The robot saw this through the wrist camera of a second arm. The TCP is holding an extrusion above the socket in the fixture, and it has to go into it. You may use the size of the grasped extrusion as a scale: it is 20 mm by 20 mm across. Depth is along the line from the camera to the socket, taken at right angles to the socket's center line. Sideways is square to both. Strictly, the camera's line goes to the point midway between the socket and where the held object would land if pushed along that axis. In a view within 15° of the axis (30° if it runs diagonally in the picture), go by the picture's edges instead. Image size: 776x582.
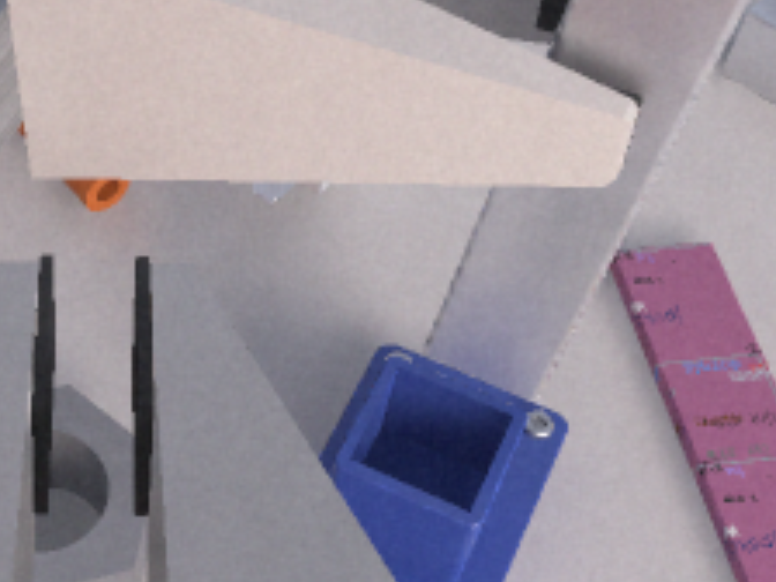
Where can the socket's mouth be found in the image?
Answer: (432, 437)

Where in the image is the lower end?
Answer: (496, 338)

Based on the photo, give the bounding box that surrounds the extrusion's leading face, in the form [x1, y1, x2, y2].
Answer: [421, 277, 569, 404]

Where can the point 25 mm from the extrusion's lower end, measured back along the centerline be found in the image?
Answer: (546, 232)

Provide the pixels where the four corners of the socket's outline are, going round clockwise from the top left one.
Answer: (397, 366), (513, 415), (470, 512), (349, 458)

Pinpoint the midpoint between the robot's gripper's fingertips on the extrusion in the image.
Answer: (655, 80)

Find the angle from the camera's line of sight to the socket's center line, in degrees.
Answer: 34.0 degrees

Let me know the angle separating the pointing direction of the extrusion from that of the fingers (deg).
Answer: 96.9 degrees

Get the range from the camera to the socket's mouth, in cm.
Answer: 26.1 cm

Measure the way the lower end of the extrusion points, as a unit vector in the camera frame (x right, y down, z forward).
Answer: [-0.13, 0.66, 0.74]

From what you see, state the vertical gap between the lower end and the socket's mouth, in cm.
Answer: 1.6 cm

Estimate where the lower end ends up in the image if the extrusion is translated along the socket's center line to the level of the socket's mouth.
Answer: (477, 390)

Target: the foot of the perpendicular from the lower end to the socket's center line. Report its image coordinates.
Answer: (449, 385)

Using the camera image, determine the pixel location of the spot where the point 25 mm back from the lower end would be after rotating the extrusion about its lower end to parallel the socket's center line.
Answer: (531, 242)

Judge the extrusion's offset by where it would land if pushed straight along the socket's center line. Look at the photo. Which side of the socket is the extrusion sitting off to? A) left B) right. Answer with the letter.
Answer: B

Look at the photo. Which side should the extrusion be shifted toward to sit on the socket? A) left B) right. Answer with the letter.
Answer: A

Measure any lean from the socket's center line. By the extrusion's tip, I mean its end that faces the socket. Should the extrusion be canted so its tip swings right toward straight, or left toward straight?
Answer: Right

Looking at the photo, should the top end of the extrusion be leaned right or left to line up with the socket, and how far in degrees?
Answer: Left, 3.9°

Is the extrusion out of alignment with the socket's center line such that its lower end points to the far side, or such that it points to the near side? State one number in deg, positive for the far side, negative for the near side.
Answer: -7.2

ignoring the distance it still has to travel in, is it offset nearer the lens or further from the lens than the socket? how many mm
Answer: further from the lens, 12 mm

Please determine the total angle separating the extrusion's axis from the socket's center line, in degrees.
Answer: 8.2 degrees
